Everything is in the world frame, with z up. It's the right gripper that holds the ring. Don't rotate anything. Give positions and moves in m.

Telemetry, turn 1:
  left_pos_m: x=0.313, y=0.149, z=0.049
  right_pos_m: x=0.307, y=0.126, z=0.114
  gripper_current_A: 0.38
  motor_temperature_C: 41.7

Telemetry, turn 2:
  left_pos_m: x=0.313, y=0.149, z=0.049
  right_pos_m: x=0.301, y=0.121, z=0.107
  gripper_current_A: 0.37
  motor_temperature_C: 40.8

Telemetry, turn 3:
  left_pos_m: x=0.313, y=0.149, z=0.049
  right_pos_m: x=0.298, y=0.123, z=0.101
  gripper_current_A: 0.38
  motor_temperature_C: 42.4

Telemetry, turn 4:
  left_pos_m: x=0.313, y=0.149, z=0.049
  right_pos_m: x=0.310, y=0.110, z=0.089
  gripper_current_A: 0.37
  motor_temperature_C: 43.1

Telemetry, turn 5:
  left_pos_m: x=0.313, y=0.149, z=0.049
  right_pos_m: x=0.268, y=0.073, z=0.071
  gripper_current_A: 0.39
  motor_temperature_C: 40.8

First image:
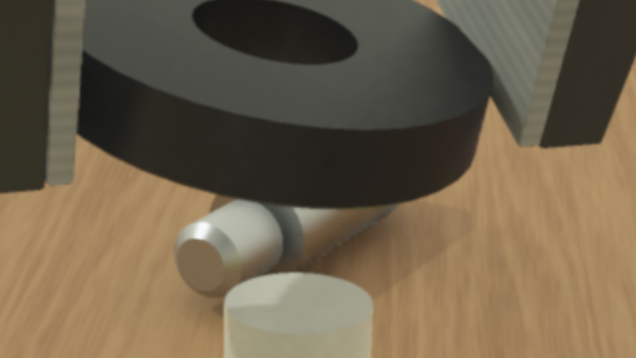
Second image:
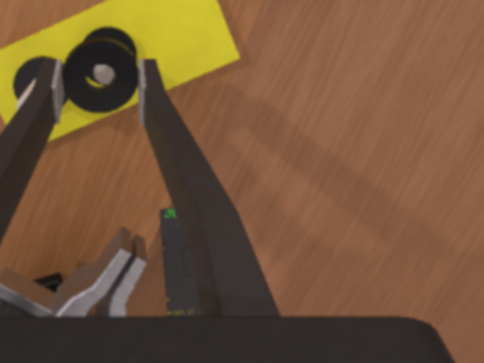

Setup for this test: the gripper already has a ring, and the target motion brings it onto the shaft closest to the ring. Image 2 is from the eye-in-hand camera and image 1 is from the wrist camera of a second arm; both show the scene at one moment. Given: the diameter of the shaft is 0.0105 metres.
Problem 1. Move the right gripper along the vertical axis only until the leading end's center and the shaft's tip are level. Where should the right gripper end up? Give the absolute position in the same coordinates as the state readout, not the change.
x=0.268, y=0.073, z=0.057

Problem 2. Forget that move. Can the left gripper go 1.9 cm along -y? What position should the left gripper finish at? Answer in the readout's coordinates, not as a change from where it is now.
x=0.313, y=0.130, z=0.049

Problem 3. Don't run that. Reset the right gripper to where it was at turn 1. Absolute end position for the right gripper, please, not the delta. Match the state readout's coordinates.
x=0.307, y=0.126, z=0.114

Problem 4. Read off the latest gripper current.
0.39 A
